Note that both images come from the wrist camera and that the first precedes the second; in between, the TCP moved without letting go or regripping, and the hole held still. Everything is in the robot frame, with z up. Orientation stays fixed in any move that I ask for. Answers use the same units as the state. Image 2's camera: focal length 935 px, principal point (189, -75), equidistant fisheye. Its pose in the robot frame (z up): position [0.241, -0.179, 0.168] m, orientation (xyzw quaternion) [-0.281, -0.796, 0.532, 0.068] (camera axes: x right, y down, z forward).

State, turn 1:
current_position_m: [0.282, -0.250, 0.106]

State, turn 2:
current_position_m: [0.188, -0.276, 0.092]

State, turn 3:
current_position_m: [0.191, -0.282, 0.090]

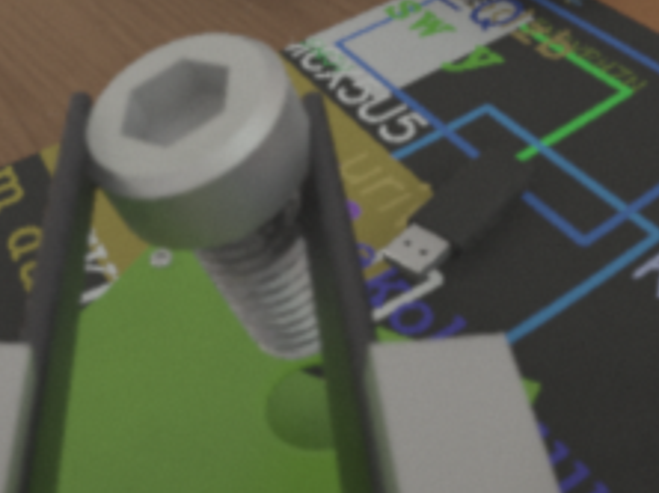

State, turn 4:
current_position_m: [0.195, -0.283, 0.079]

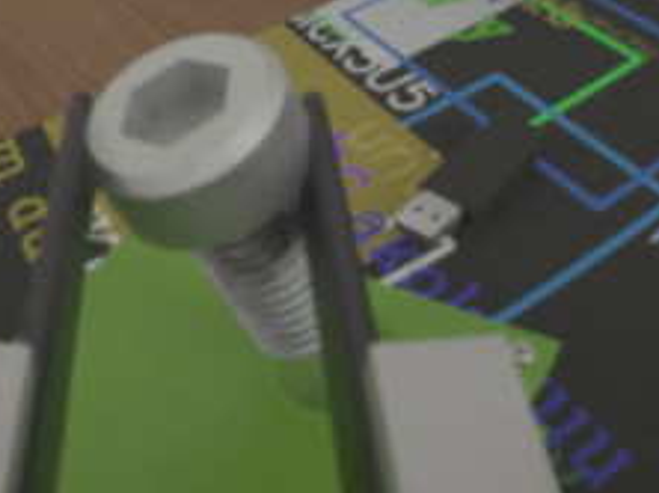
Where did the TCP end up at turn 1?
[0.282, -0.250, 0.106]
